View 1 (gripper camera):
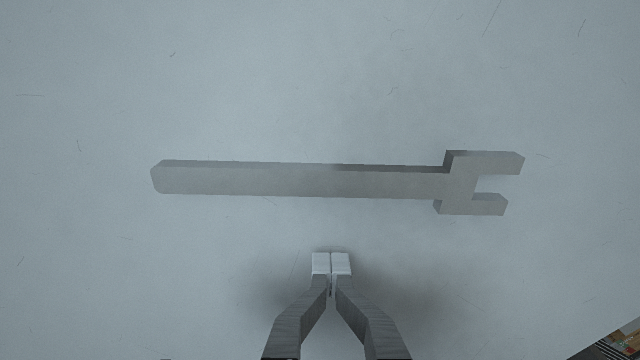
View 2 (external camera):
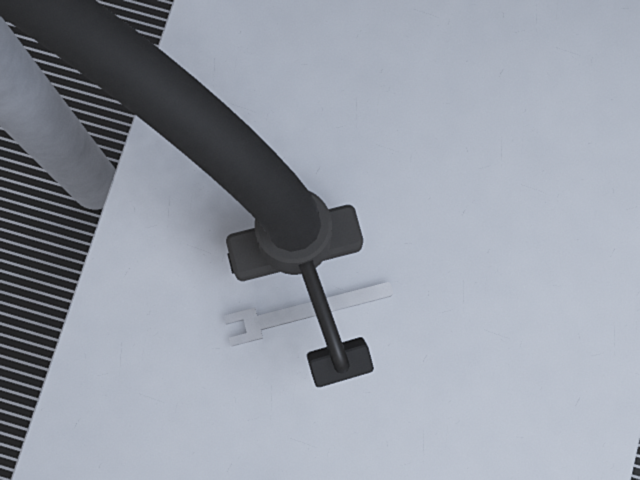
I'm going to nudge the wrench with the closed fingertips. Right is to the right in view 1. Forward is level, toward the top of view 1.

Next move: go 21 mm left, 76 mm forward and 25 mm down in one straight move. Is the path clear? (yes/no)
no
